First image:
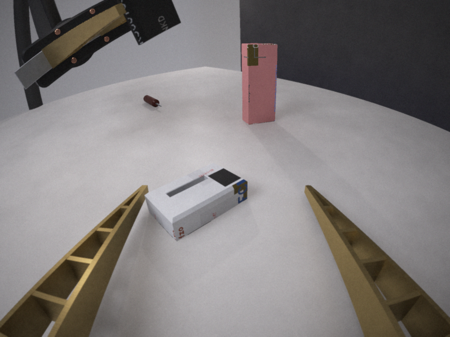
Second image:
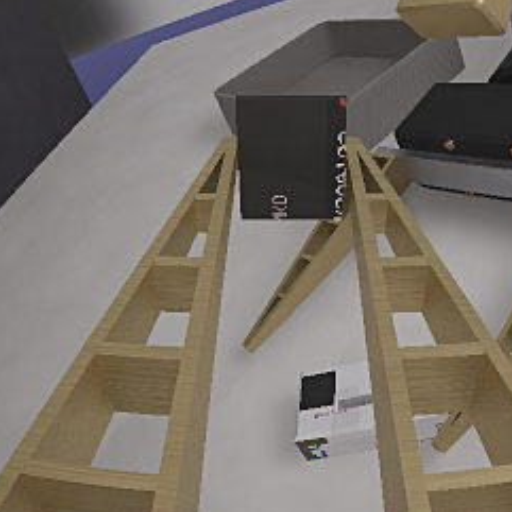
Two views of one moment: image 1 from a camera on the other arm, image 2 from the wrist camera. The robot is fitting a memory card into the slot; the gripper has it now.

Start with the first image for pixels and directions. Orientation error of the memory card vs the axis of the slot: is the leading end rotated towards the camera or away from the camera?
Away

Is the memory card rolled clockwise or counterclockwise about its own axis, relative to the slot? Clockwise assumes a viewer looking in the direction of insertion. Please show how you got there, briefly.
Across its leading end, its midline runs from (139, 45) to (179, 23)
Matched to the slot, that would run from (138, 45) to (181, 22)
So it's rolled about 4° counterclockwise
=> Counterclockwise

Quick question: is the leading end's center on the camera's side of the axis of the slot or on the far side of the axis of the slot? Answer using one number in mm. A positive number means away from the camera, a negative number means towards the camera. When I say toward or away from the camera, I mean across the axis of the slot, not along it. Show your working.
The first image: leading end at (160, 33), slot at (187, 185)
The second image: leading end at (291, 218), slot at (375, 397)
Let g be the gap along the axis, d the offset away from the first image's camera, and s the offset to the right in the first image
s ≈ -4.9 mm
In the first image it looks 69.0 mm out along the axis: 0.83 g + 0.56 d + 0.01 s = 69.0
In the second image it looks 47.0 mm out along the axis: 0.65 g - 0.52 d + 0.56 s = 47.0
Solving: g = 80.1 mm, d = 4.5 mm
=> 4.5

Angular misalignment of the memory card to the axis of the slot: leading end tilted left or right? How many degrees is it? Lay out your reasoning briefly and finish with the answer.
Leading end at (160, 33)
10 mm back along its center line: (152, 14)
If it were straight, that would be at (159, 12)
The difference has a component of 7.1 px left
At about 2.25 px/mm, that's 7.1 / 2.25 = 3.2 mm
Its top leans asin(3.2 / 10) = 19° that way, so its leading end points right
=> Right, 19 degrees

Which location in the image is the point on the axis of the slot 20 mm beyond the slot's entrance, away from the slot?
(183, 153)

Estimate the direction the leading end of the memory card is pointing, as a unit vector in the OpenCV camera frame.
[0.29, 0.66, 0.69]

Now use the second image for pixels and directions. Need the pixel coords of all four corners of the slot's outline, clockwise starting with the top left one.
(337, 399), (414, 383), (415, 393), (336, 409)

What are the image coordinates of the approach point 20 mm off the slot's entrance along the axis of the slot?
(357, 359)

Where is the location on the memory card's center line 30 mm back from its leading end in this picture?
(291, 105)

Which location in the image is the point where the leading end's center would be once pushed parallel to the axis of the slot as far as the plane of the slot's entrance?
(382, 410)

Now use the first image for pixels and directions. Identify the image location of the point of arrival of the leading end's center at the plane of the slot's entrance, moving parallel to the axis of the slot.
(178, 182)

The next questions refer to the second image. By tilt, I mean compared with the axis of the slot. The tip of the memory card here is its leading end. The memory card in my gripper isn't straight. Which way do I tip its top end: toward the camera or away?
Away from the camera.

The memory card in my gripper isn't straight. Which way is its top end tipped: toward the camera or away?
Toward the camera.

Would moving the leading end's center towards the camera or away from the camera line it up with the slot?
Away

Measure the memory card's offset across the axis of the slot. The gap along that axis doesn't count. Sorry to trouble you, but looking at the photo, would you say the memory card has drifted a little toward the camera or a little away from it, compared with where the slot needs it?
toward
